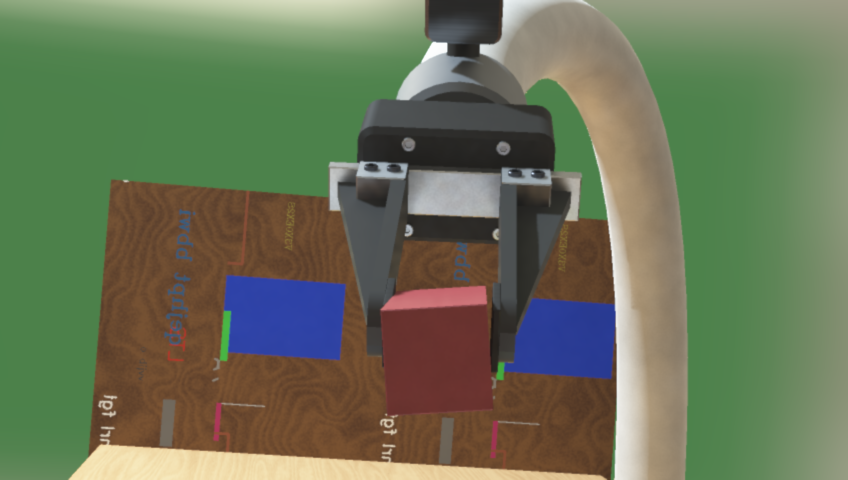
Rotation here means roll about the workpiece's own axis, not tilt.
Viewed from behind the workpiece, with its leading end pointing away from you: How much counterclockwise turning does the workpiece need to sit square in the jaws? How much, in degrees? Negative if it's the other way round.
6

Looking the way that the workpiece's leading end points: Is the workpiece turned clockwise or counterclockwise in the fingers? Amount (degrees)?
6° clockwise

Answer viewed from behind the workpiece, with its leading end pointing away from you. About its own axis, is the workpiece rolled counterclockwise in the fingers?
no

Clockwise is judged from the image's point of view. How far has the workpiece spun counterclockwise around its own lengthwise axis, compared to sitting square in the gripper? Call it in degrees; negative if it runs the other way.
6
